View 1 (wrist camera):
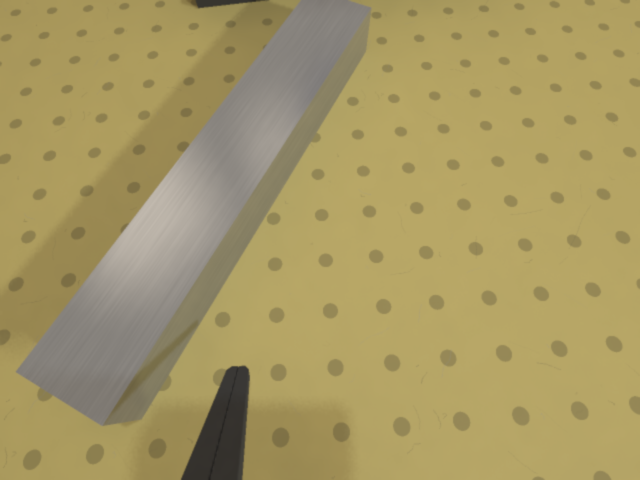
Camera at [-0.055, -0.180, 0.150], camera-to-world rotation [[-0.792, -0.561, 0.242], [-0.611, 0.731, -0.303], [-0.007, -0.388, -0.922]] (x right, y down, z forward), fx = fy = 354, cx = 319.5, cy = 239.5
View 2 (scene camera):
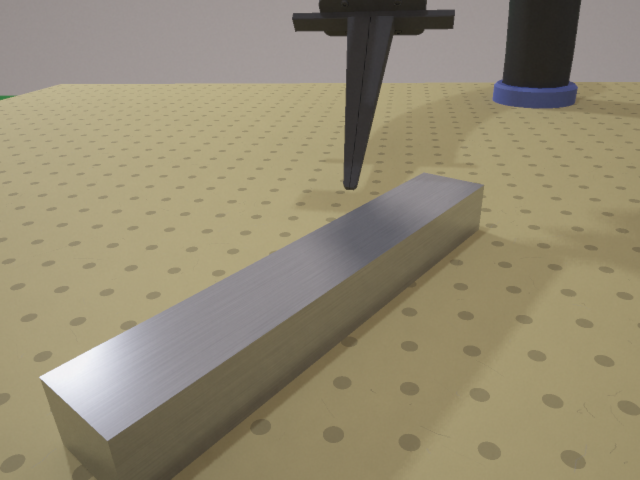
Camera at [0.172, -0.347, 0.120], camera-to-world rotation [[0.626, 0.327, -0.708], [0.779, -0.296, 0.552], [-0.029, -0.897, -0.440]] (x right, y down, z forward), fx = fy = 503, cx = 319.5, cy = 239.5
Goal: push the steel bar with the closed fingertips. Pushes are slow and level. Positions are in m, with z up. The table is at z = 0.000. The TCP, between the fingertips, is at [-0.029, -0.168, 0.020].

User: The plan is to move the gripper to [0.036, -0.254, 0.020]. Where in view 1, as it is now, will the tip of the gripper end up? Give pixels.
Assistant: [262, 122]

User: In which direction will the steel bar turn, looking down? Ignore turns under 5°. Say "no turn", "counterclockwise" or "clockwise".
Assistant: no turn

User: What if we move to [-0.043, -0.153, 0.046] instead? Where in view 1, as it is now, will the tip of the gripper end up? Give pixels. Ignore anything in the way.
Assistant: [220, 451]

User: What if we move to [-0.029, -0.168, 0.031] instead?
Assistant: [231, 367]
